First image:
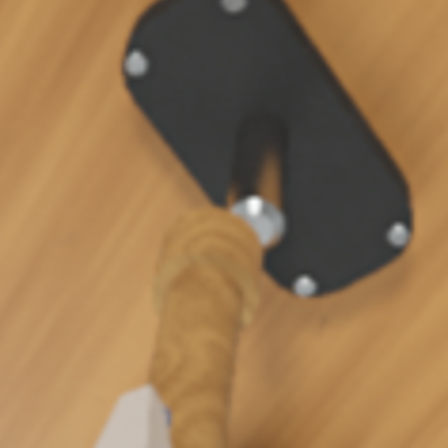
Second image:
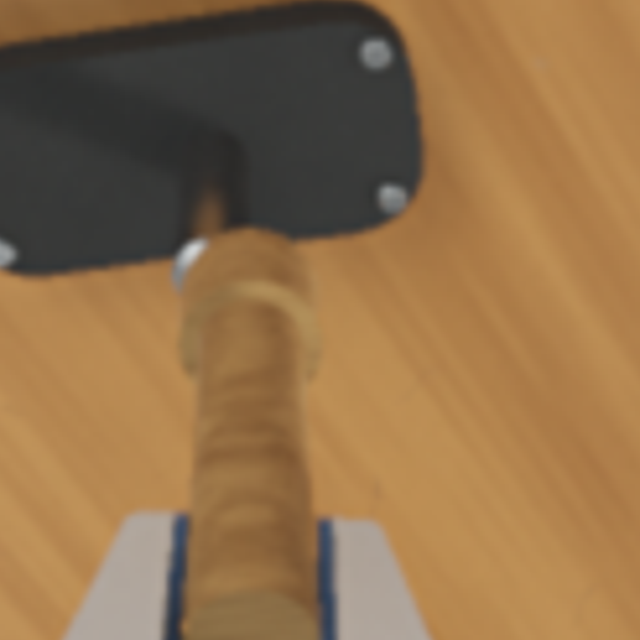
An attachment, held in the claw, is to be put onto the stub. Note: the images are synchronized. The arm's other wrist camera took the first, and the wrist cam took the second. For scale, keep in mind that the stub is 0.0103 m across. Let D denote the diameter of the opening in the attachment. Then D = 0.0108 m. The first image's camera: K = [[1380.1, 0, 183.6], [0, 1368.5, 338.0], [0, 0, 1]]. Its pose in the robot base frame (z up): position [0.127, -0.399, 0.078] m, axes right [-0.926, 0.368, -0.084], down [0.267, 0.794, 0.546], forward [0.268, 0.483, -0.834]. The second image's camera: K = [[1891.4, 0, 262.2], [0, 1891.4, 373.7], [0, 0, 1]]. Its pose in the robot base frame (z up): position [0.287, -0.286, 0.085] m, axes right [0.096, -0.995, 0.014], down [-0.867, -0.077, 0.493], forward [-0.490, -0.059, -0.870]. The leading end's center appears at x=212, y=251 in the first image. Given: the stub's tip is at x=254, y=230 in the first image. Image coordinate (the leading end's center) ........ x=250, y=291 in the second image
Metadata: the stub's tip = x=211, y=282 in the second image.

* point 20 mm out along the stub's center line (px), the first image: x=248, y=288
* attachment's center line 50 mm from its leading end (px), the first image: x=182, y=433
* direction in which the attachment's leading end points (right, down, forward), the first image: [0.10, -0.56, 0.82]
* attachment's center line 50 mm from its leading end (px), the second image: x=251, y=509
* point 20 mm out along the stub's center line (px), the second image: x=209, y=356
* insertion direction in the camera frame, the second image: [-0.01, -0.49, 0.87]
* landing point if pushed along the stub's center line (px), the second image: x=249, y=249
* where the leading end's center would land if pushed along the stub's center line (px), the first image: x=216, y=217
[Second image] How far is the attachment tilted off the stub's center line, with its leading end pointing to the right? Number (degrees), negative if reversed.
0.4
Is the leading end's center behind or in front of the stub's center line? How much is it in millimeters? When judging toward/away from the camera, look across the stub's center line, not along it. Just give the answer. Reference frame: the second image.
in front, 4.8 mm
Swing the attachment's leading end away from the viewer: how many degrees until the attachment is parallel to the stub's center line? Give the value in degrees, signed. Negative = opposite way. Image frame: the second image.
-1.2
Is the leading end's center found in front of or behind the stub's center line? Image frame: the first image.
in front
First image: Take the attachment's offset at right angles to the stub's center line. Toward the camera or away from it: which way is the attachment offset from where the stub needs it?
Toward
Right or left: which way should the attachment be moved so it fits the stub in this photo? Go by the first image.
right
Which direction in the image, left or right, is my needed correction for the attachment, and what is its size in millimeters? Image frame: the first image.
Right, 6.7 mm
